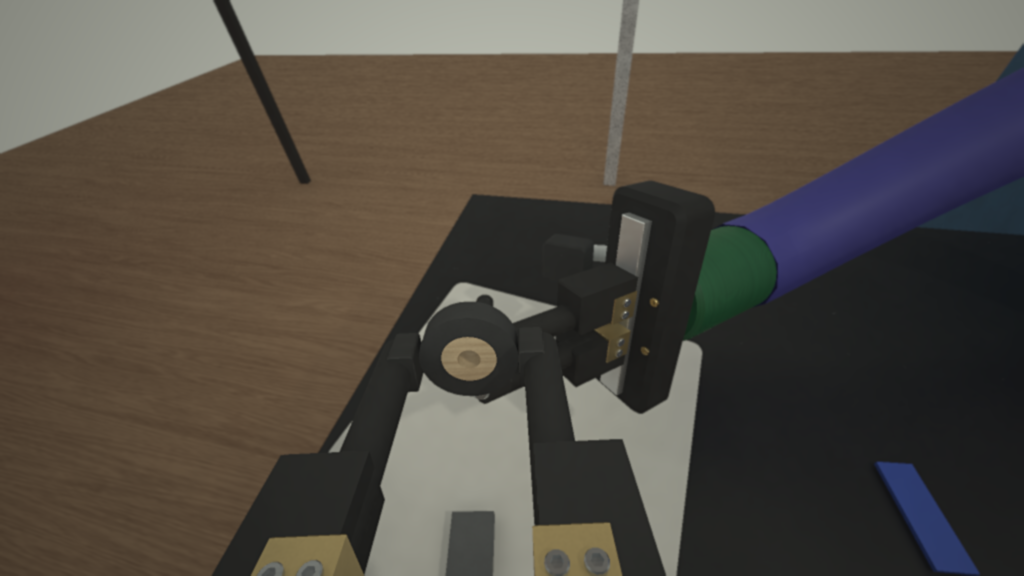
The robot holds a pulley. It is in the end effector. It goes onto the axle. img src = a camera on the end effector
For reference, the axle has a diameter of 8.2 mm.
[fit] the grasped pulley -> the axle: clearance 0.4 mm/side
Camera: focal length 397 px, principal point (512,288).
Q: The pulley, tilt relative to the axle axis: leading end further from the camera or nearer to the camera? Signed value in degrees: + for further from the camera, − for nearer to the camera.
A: 1
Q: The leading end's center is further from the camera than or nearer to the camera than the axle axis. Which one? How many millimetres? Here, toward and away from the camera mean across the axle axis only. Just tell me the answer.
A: 32.5 mm nearer
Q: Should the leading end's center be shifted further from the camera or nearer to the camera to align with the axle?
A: Further
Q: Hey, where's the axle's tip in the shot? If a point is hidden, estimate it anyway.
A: (480,395)
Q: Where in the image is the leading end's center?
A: (471,340)
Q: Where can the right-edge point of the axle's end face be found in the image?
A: (485,396)
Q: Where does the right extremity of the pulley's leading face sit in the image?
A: (517,343)
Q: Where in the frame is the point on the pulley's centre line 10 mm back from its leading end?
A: (469,355)
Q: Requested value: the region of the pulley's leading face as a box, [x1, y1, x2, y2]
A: [424, 300, 517, 375]
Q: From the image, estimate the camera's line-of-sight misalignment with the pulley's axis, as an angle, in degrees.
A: 37
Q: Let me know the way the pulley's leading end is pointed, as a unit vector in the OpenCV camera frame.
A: [-0.02, -0.49, 0.87]
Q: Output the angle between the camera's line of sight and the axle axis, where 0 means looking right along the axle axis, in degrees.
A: 45
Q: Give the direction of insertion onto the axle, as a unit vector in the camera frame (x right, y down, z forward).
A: [-0.03, -0.50, 0.86]
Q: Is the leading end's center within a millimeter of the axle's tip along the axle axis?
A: Yes
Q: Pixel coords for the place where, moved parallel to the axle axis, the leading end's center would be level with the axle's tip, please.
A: (471,339)
